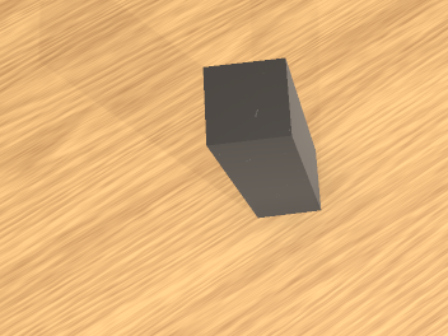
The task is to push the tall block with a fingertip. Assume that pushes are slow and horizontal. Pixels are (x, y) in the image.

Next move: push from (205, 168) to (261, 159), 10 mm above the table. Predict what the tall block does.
It slides, and turns clockwise by about 20° (seen from above).
